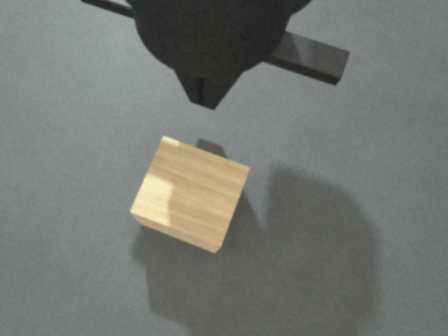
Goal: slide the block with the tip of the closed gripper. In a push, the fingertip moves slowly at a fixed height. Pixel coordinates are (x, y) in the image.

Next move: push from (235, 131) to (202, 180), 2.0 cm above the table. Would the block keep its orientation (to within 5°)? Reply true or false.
true
